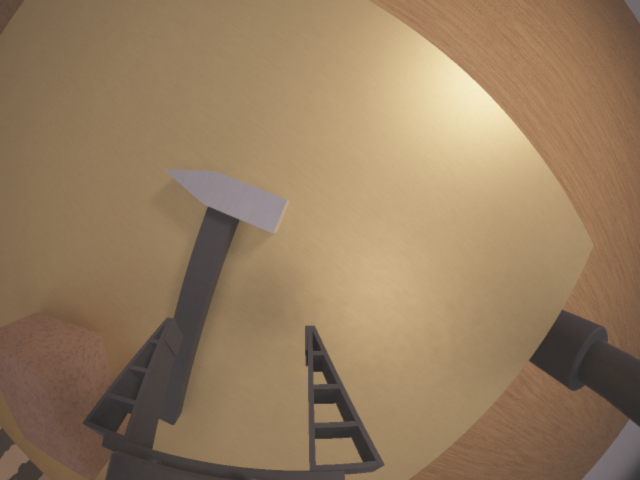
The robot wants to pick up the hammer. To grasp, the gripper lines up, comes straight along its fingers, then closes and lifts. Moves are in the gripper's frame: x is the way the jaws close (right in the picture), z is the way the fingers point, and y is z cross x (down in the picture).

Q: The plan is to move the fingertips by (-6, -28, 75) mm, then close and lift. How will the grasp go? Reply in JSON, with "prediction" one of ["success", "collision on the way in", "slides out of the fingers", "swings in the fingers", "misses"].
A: {"prediction": "success"}

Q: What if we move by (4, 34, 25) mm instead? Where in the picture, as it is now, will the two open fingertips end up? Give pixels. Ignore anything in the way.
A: (212, 329) and (312, 333)

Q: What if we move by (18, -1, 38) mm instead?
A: (225, 278) and (336, 280)
